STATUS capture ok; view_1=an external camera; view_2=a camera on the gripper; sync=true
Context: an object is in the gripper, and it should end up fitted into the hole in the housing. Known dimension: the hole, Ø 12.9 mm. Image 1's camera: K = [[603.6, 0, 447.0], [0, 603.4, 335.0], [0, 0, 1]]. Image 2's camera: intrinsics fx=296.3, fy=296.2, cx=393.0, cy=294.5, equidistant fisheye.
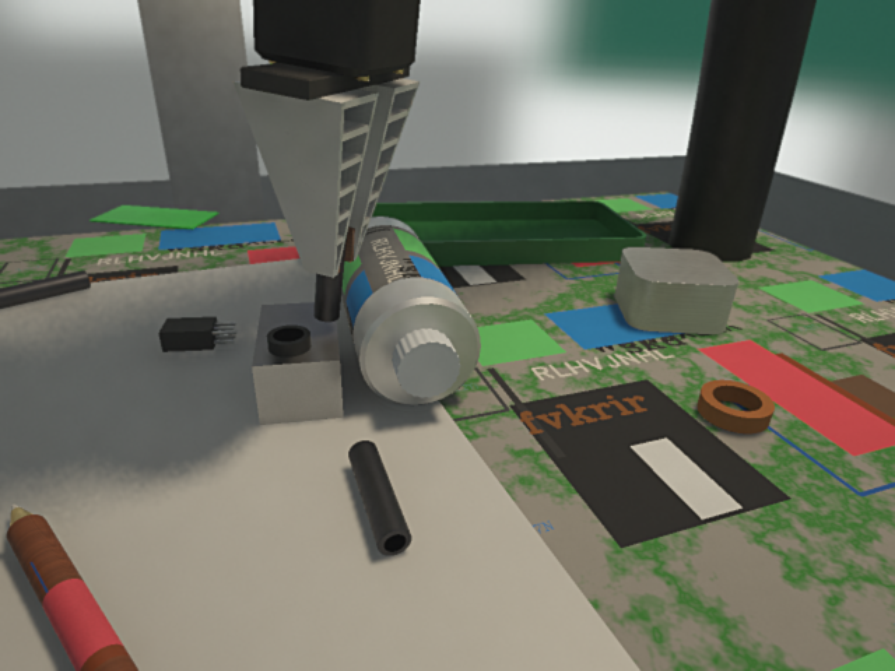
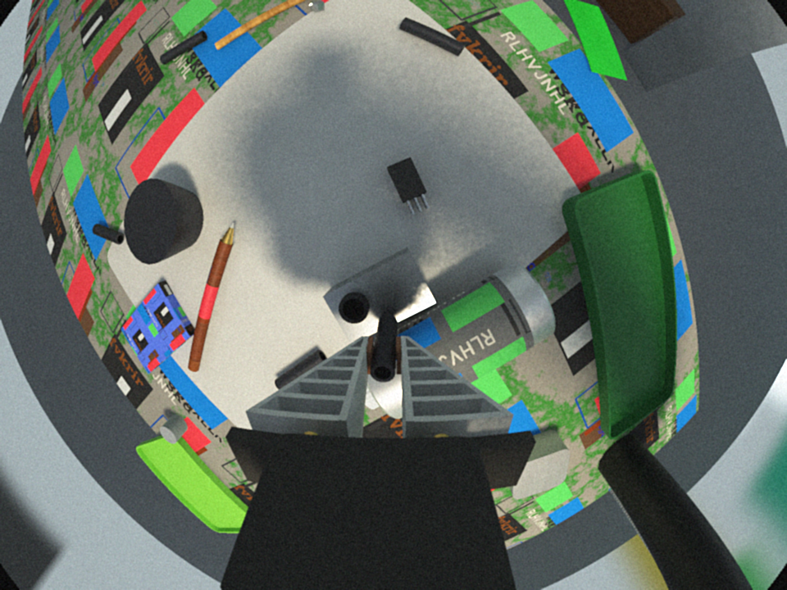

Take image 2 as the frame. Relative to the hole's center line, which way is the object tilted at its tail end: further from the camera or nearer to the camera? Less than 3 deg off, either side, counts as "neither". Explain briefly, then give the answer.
If it were straight, the object would be seen about 19° from end-on
It's seen about 28° from end-on
Its tail end leans 28 - 19 = 9° further from the camera, so its tip points nearer to the camera
Final answer: further

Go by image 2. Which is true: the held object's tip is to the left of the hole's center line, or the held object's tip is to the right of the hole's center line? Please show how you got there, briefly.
Tip at x=387, y=322, hole at x=353, y=309
Gap along the axis ≈ 1.0 mm
Pushed straight in, it lands at x=388, y=322
Its miss has a component of 36.6 px to the right
Scale that way ≈ 1.72 px/mm
Offset = 36.6 / 1.72 = 21.3 mm
Final answer: right

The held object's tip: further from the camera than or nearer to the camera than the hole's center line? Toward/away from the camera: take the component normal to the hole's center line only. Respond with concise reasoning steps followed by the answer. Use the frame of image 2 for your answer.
Image 2: tip at x=387, y=322, hole at x=353, y=309
Image 1: tip at x=326, y=315, hole at x=288, y=334
Let g be the gap along the axis, d the offset away from image 2's camera, and s the offset to the right in image 2
s ≈ 21.3 mm
In image 2 it looks -1.4 mm out along the axis: 0.32 g + 0.93 d - 0.18 s = -1.4
In image 1 it looks 6.9 mm out along the axis: 0.89 g - 0.33 d + 0.32 s = 6.9
Solving: g = 0.9 mm, d = 2.3 mm
Final answer: further
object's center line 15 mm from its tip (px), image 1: x=329, y=285
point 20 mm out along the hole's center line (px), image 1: x=284, y=290
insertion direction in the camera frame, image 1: [-0.03, 0.88, 0.47]
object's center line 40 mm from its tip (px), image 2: x=383, y=363
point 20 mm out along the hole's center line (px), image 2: x=348, y=320
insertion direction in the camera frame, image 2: [0.00, -0.24, 0.97]
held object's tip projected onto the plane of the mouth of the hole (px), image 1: x=326, y=317
